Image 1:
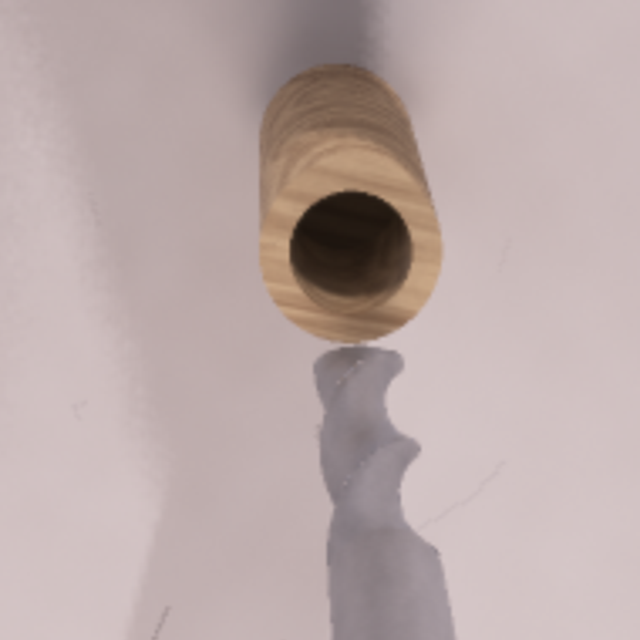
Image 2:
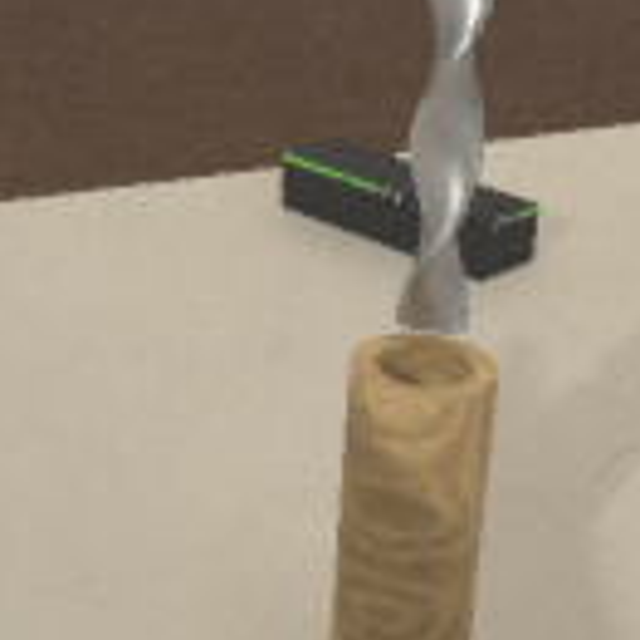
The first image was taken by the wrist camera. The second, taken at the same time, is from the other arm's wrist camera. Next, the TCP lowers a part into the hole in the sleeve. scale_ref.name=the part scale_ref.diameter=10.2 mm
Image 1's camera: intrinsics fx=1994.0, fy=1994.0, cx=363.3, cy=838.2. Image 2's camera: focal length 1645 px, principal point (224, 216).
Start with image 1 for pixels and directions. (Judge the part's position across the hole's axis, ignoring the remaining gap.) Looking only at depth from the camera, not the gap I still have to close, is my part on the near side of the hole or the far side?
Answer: It's on the far side.
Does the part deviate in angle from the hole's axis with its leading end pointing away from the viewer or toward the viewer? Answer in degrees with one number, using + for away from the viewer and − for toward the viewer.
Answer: 0
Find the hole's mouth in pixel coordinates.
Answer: (351, 253)
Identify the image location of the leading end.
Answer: (359, 365)
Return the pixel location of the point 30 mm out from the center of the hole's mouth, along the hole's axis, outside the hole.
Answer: (363, 345)
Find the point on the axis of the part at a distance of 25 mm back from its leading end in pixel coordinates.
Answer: (369, 449)
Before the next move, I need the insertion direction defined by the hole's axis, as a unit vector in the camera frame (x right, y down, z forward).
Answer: [-0.04, -0.54, 0.84]
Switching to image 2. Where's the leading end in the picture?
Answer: (430, 325)
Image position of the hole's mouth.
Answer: (424, 364)
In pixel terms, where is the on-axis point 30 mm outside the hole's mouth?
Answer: (443, 148)
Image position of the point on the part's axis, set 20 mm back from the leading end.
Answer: (442, 190)
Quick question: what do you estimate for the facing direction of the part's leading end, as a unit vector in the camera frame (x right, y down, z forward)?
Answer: [-0.04, 0.93, 0.35]
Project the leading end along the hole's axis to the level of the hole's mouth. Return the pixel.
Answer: (430, 326)
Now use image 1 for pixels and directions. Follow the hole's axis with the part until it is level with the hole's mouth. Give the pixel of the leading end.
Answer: (359, 365)
